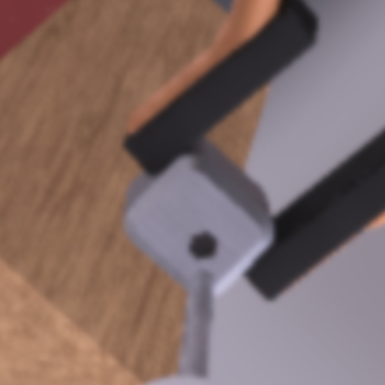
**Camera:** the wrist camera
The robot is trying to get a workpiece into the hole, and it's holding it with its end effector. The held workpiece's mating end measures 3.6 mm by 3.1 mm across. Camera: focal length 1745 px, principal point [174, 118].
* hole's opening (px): [202, 245]
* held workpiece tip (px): [202, 280]
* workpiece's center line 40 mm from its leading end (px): [193, 372]
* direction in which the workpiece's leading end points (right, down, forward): [0.04, -0.18, 0.98]
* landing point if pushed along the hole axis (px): [200, 254]
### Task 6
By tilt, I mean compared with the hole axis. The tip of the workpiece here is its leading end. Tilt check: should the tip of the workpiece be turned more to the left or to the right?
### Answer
left
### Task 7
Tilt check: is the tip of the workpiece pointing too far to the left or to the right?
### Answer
right
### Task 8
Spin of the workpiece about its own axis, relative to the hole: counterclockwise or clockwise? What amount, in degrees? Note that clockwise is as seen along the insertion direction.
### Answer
Hard to tell from this view: somewhere between 11° counterclockwise and 46° counterclockwise. I'd look again from closer, or from another side.
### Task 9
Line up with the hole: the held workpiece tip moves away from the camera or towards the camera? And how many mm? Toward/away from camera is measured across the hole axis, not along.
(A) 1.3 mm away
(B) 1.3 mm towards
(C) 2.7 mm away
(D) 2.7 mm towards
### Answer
B
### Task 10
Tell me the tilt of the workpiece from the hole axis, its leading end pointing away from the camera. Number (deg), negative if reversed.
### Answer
+3
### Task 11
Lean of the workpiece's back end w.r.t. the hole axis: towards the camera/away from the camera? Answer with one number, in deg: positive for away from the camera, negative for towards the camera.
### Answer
-3
